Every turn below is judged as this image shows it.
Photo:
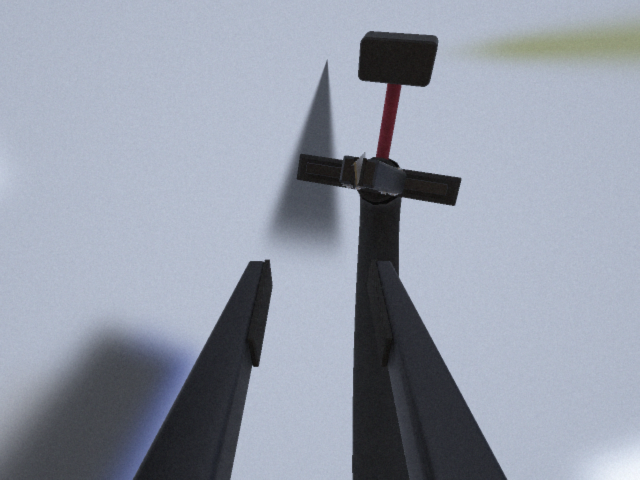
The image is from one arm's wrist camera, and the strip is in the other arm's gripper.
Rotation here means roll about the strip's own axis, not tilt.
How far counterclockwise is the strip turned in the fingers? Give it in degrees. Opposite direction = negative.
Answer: 12
